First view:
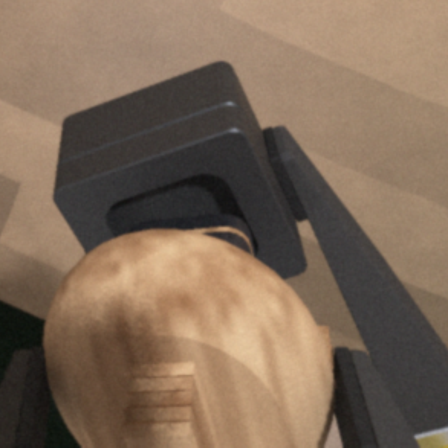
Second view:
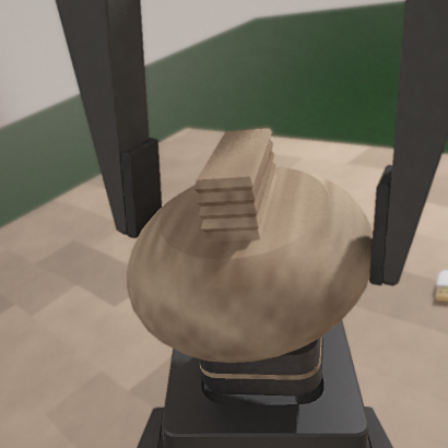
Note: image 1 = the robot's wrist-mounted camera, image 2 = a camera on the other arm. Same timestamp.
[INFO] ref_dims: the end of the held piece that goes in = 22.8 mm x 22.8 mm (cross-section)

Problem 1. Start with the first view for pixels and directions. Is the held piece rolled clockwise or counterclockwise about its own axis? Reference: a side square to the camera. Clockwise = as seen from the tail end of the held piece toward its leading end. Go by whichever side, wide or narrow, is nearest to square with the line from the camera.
Counterclockwise
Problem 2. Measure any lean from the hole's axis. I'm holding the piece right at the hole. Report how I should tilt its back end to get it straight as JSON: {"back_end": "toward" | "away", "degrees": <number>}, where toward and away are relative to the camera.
{"back_end": "away", "degrees": 2}
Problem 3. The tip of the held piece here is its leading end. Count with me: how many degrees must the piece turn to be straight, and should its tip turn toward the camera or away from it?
2 degrees, toward the camera.
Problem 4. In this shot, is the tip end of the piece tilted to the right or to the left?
It's tilted to the right.
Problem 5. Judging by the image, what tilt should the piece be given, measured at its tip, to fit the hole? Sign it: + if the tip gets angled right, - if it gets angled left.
-7°
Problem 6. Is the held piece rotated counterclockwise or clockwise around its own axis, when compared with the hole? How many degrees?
Clockwise, 9 degrees
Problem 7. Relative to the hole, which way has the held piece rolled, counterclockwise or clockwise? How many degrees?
Clockwise, 9 degrees
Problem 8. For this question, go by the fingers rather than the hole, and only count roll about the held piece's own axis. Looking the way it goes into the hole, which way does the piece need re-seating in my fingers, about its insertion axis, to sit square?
Clockwise
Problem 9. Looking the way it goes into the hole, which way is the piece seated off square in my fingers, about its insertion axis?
Counterclockwise
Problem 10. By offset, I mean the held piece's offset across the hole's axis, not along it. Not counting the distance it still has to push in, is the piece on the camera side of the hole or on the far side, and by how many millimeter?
On the far side, 3 mm.
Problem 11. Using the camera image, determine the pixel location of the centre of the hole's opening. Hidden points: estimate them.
(182, 234)
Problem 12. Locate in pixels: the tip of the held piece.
(196, 262)
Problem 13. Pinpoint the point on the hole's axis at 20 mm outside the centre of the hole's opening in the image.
(189, 320)
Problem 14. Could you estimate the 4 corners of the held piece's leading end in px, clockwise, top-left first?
(126, 223), (242, 211), (265, 301), (154, 309)
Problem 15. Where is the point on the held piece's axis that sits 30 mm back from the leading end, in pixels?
(184, 405)
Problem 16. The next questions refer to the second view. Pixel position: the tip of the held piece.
(266, 355)
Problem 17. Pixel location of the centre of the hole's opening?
(261, 358)
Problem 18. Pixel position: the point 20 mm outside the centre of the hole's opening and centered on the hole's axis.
(260, 279)
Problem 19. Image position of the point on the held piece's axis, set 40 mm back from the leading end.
(239, 172)
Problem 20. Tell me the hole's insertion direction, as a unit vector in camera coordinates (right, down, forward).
[0.04, 0.92, 0.40]
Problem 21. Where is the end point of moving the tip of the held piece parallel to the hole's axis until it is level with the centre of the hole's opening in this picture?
(266, 371)
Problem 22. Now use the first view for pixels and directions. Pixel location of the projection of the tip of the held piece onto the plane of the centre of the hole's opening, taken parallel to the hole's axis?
(194, 246)
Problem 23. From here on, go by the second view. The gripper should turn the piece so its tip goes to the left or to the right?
So the tip goes to the left.
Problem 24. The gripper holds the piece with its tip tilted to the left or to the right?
The tip is tilted to the right.
